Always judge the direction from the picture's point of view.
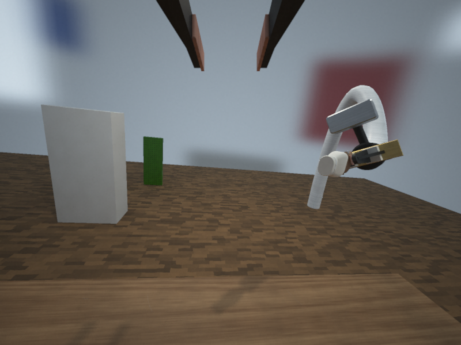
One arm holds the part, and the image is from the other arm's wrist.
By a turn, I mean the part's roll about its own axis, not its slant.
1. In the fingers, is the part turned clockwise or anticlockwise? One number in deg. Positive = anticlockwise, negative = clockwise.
-29.5
